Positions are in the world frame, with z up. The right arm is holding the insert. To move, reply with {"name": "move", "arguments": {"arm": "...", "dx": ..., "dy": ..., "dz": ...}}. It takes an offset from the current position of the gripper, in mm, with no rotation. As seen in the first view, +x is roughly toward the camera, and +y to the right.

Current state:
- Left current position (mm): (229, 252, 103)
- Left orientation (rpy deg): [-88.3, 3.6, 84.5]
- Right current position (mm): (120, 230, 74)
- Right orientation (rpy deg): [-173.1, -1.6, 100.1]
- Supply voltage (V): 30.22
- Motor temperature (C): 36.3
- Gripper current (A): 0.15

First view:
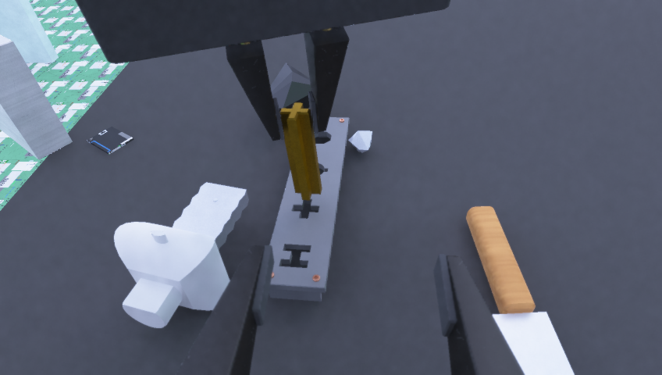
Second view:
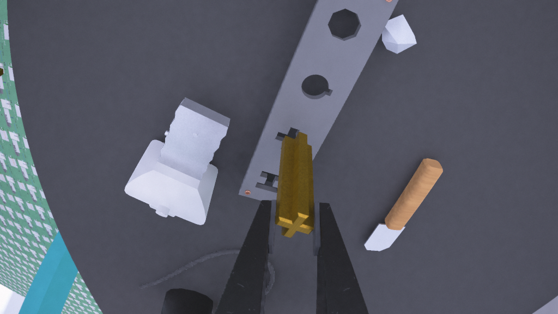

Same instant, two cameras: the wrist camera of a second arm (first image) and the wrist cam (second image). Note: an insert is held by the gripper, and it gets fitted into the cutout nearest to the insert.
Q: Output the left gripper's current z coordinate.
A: 103

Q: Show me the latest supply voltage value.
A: 30.22 V

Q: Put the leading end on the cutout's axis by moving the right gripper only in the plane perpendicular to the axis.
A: {"name": "move", "arguments": {"arm": "right", "dx": 5, "dy": -3, "dz": 0}}
